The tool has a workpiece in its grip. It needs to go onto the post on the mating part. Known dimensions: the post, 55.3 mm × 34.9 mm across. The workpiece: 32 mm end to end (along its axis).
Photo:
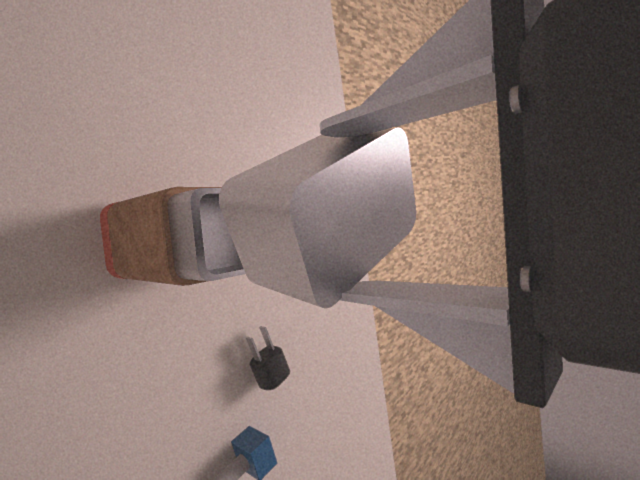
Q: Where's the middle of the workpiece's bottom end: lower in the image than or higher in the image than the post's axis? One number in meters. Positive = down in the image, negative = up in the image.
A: -0.0082
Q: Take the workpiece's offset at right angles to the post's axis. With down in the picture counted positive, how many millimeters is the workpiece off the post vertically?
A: -8.2 mm
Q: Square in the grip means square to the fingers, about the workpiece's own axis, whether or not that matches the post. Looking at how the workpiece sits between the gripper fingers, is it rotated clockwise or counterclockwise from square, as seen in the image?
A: Counterclockwise
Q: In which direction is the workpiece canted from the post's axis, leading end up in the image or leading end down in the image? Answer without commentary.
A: Up
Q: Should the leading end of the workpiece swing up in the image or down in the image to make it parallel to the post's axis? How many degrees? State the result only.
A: Down, 9.7 degrees
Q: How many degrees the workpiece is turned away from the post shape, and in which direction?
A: 22.9° counterclockwise
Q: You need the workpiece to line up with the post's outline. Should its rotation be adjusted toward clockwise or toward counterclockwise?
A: It should be adjusted toward clockwise.
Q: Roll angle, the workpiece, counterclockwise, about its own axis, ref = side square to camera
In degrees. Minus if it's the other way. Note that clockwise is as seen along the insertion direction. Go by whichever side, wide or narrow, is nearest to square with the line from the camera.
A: 29.3
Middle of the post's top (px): (255, 229)
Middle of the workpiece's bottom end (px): (295, 204)
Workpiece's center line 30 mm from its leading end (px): (362, 211)
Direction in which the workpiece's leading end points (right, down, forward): [-0.74, -0.14, 0.66]
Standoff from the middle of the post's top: 0.0256 m
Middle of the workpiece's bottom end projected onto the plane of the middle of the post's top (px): (253, 210)
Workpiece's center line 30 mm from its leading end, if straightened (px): (362, 195)
